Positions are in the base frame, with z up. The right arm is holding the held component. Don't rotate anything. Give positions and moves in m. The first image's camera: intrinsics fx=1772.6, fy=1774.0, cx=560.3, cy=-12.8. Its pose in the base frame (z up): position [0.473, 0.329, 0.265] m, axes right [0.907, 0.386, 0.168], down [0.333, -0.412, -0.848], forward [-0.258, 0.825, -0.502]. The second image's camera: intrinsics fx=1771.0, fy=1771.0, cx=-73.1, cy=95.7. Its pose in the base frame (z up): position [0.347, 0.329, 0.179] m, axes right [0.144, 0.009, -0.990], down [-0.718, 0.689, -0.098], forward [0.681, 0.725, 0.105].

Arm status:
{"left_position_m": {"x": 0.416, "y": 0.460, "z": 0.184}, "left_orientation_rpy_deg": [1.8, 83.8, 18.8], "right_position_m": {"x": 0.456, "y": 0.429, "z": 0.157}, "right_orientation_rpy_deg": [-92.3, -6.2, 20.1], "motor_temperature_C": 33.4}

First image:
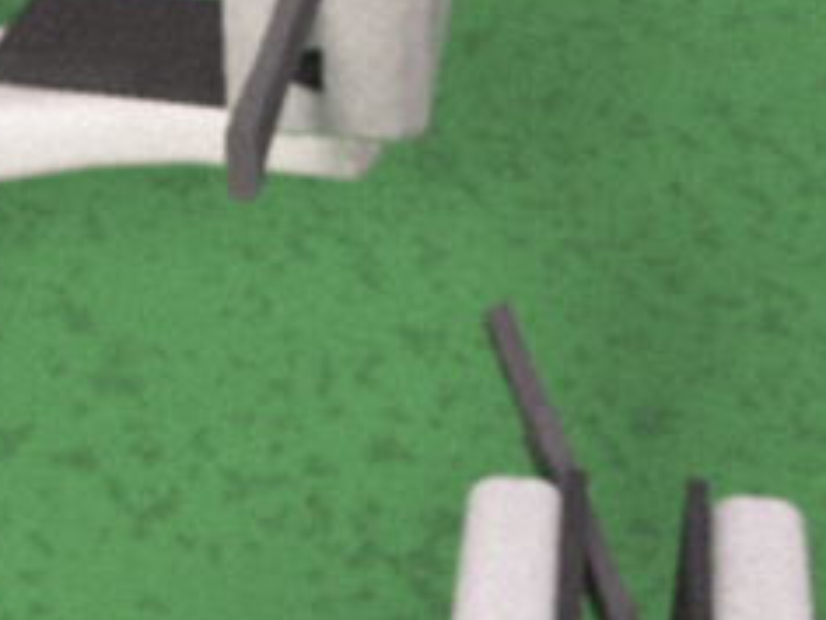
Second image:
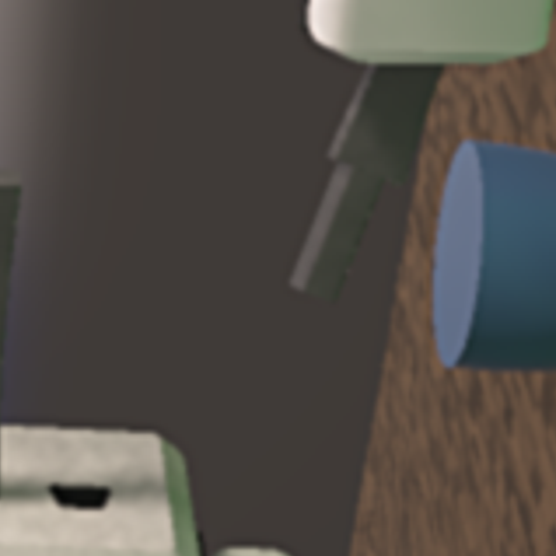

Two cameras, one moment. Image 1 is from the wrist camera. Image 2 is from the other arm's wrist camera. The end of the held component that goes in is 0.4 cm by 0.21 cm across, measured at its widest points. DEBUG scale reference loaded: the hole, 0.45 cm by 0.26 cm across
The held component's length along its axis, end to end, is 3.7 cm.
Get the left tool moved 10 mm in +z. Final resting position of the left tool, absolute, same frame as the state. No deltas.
{"x": 0.416, "y": 0.460, "z": 0.194}
